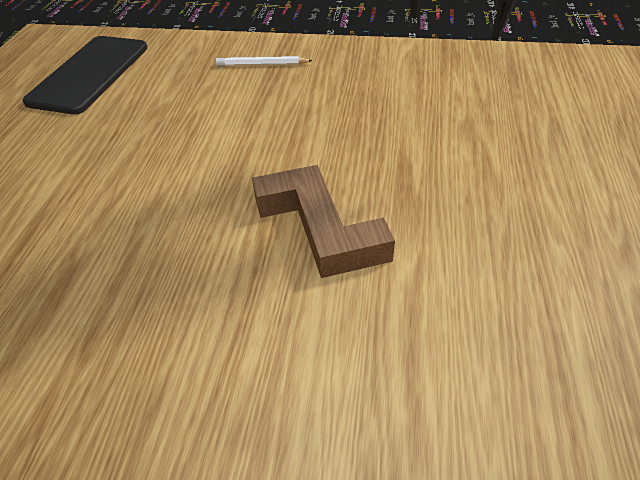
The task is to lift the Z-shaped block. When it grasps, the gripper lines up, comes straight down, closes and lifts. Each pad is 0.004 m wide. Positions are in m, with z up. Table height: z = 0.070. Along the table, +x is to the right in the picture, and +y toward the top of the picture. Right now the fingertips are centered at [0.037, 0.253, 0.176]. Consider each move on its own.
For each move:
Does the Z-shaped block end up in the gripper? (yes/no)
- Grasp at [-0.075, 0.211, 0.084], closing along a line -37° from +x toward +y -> no
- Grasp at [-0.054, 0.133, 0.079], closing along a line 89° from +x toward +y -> no
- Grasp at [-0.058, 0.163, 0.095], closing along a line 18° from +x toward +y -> no
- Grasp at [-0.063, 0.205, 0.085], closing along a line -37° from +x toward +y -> no
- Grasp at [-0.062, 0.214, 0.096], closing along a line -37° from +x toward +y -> no
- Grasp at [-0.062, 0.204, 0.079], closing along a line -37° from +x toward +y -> no
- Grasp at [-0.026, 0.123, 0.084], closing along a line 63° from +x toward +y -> no
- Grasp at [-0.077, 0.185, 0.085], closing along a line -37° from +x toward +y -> no
